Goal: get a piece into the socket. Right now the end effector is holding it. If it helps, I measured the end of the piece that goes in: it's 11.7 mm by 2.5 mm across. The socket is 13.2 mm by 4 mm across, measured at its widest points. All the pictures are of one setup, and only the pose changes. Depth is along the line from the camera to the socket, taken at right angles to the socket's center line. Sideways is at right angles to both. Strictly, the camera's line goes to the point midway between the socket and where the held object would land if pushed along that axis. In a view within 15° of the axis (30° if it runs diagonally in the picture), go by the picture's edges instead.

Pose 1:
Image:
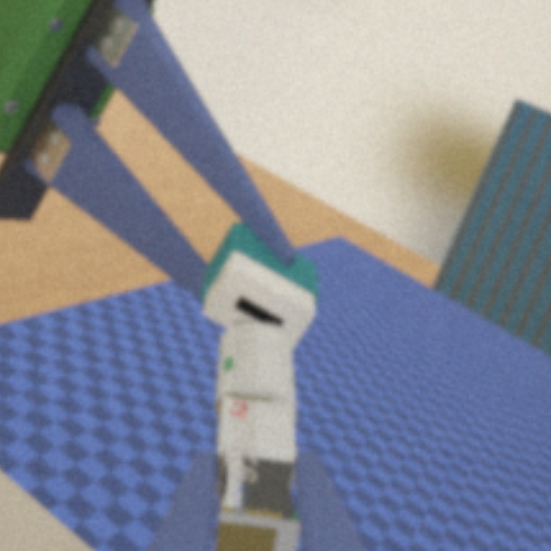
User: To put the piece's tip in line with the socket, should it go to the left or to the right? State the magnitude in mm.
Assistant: Right, 0.7 mm
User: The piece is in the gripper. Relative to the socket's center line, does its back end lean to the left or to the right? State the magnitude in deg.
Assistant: Right, 2 degrees
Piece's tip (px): (255, 326)
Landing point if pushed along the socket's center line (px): (256, 319)
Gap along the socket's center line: 3.2 mm

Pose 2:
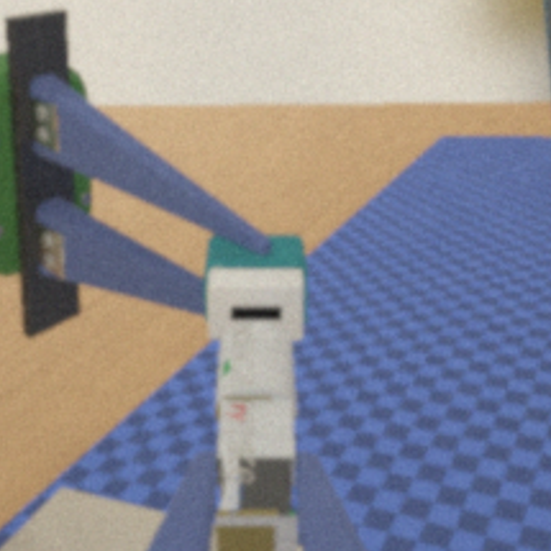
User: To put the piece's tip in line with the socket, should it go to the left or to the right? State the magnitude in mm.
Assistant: 0.0 mm
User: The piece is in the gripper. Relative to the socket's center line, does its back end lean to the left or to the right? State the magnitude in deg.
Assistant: 0 degrees
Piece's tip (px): (256, 326)
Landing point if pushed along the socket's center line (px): (255, 313)
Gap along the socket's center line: 5.8 mm

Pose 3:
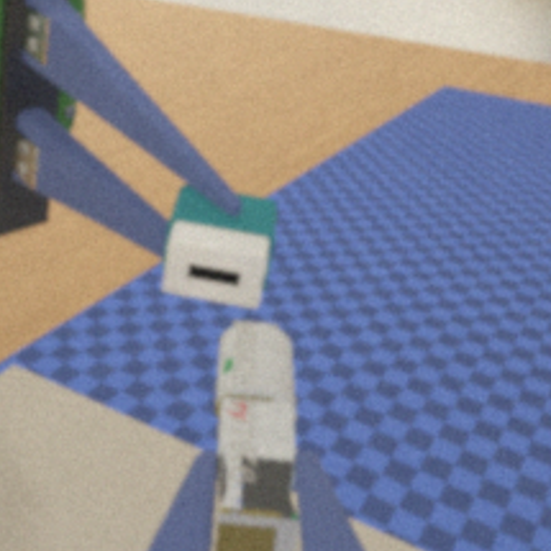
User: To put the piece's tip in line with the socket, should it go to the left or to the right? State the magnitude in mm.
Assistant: Left, 12.2 mm
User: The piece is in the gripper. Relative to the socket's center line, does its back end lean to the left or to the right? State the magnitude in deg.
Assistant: Right, 3 degrees
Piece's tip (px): (255, 326)
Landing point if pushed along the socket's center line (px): (256, 321)
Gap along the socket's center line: 1.9 mm

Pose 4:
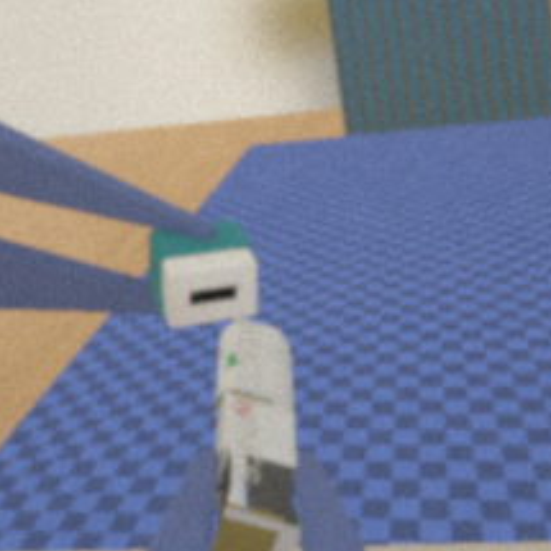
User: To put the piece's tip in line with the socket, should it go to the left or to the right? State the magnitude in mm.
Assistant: Left, 5.7 mm
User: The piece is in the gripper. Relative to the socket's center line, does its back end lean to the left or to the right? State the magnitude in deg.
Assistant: Left, 16 degrees
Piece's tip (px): (254, 326)
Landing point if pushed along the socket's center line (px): (237, 292)
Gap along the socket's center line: 17.1 mm

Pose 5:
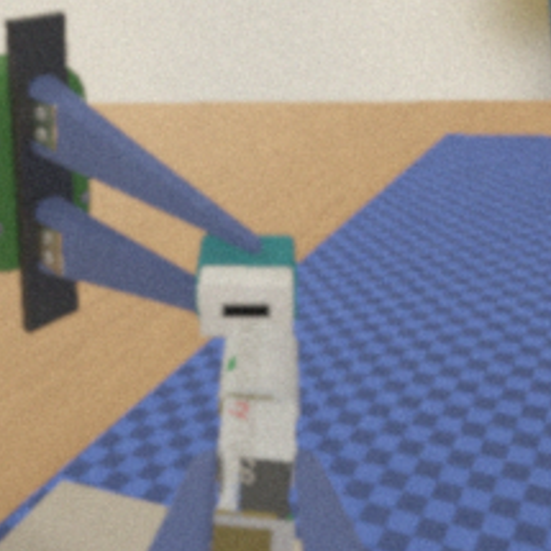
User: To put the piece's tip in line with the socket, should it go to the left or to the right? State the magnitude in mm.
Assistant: Left, 4.2 mm
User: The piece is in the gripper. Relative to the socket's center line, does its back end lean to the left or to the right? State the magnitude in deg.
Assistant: Left, 1 degree
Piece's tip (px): (262, 324)
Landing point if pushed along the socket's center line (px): (262, 301)
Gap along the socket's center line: 10.1 mm

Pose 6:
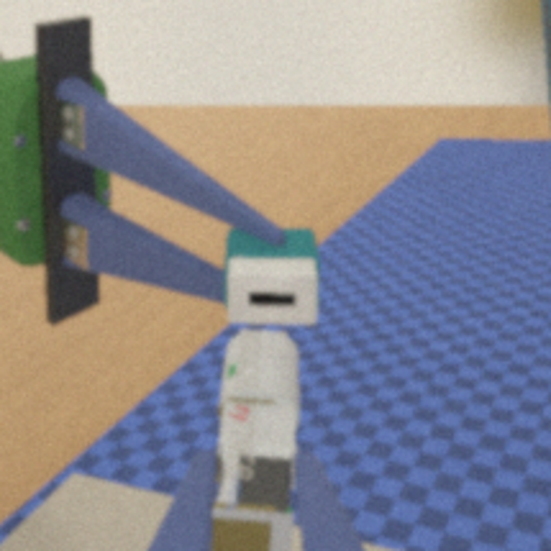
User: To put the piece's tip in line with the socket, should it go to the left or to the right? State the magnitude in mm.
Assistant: Right, 2.7 mm
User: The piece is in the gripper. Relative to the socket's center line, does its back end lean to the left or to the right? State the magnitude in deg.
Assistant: Left, 2 degrees
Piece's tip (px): (263, 335)
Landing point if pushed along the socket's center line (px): (262, 285)
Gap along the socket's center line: 23.6 mm

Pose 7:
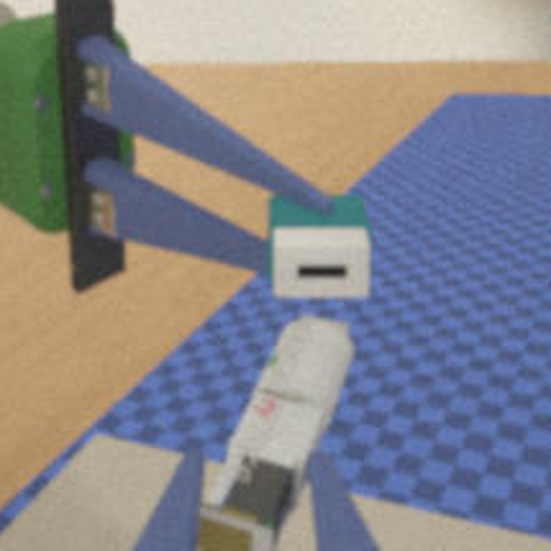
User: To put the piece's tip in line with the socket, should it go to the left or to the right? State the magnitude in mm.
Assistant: Right, 1.1 mm
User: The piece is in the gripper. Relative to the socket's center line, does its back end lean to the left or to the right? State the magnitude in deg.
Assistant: Left, 19 degrees
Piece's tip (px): (325, 323)
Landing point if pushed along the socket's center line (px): (320, 291)
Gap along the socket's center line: 13.5 mm

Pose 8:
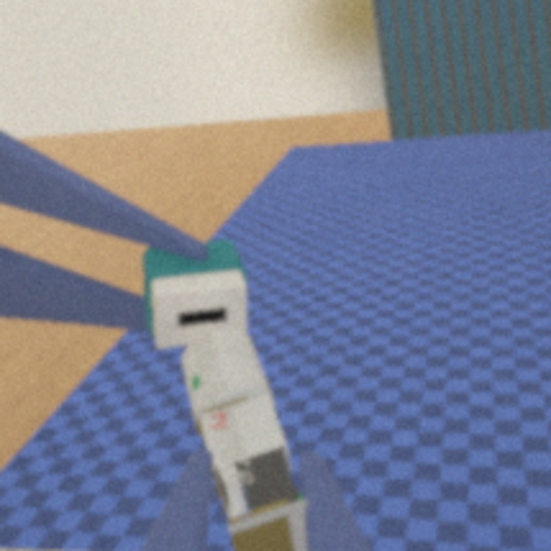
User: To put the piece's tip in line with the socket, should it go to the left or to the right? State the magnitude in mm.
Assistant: Left, 1.1 mm
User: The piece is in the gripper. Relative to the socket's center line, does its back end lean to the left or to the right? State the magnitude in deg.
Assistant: 0 degrees
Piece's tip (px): (212, 335)
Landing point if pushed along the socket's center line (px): (203, 305)
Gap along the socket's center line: 14.5 mm
